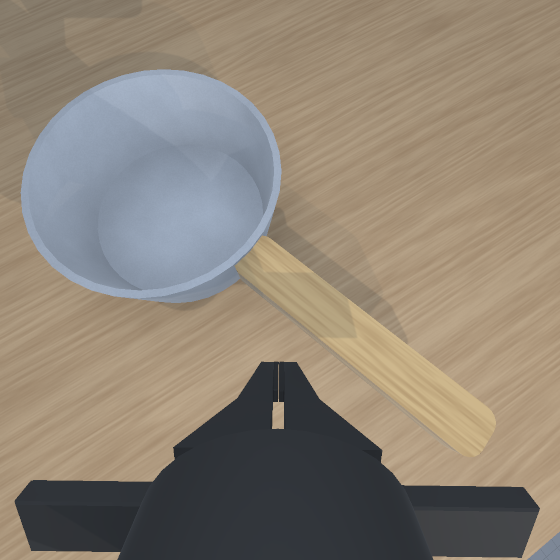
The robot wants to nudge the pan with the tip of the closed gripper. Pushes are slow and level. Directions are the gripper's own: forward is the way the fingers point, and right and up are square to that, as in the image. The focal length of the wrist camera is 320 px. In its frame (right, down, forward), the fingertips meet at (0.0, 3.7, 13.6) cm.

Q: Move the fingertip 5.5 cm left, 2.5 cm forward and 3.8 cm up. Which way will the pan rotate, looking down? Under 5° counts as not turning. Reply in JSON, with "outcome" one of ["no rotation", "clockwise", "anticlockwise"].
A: {"outcome": "clockwise"}

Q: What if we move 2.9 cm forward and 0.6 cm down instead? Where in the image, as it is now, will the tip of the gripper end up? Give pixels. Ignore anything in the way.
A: (279, 343)
